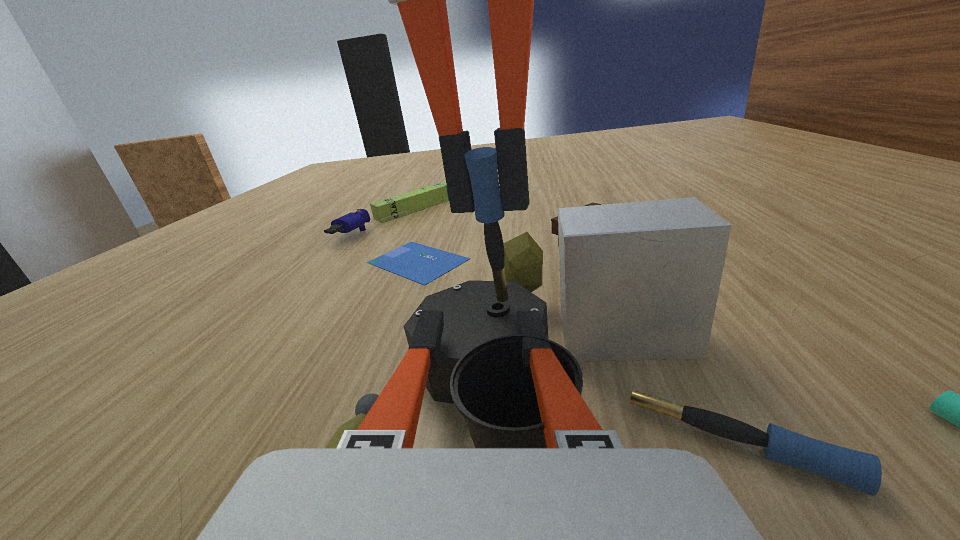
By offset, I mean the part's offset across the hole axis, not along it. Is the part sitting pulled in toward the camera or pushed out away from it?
Pulled in toward the camera, 1.6 mm.
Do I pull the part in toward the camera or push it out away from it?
Push it out away from the camera, 1.6 mm.
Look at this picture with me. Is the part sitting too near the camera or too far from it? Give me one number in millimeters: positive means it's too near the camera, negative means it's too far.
+1.6 mm
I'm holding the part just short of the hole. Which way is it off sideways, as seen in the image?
Right.
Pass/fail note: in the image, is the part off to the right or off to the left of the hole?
Off to the right
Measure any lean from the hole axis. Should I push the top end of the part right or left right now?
Right
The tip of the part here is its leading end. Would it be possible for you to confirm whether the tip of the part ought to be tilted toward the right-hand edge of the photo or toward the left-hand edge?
It ought to be tilted toward the left-hand edge.
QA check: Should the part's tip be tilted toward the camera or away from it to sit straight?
The tip should be tilted 9° toward the camera.
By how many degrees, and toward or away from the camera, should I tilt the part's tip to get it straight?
9 degrees, toward the camera.
